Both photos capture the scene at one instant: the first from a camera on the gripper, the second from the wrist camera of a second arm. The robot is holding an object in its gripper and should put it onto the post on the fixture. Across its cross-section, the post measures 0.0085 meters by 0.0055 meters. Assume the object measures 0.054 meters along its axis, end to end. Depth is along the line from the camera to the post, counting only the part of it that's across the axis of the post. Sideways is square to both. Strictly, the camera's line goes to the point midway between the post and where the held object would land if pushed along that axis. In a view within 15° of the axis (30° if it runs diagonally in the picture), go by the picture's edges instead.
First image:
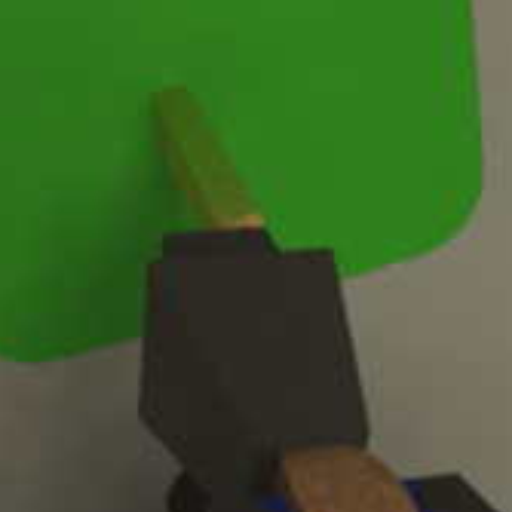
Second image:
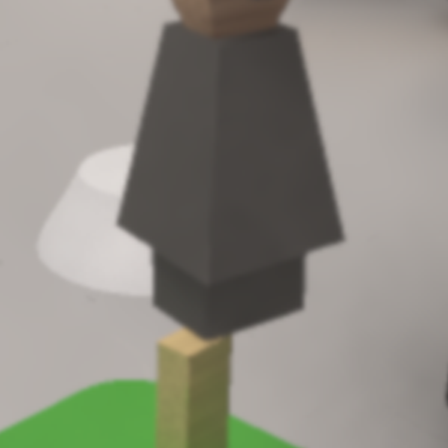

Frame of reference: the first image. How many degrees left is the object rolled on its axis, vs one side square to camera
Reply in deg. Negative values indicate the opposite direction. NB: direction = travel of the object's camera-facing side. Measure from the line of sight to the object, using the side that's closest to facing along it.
-27

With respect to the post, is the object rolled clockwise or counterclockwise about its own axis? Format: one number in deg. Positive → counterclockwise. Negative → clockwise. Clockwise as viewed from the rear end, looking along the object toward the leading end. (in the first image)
-14

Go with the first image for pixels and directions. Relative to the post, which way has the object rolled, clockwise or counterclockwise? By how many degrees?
clockwise, 14 degrees

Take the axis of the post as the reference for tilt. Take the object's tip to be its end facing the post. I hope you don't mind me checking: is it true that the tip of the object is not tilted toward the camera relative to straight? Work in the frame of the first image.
Yes

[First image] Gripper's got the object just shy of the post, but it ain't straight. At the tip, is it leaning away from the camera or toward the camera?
Away

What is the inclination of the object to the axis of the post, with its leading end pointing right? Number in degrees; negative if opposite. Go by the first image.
-1

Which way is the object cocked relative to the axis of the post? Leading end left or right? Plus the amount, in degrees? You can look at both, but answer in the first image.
left, 1 degree
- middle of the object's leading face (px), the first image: (210, 287)
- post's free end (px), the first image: (243, 248)
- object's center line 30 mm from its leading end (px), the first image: (292, 453)
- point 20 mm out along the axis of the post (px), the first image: (295, 347)
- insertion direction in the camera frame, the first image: [-0.12, -0.41, 0.90]
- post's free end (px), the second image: (195, 337)
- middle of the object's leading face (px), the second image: (228, 308)
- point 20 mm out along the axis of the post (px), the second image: (199, 188)
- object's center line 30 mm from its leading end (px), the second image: (230, 64)
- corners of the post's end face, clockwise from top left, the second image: (156, 341), (201, 318), (233, 332), (188, 356)
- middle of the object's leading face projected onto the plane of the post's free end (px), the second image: (226, 353)
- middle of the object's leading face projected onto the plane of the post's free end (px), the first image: (197, 258)
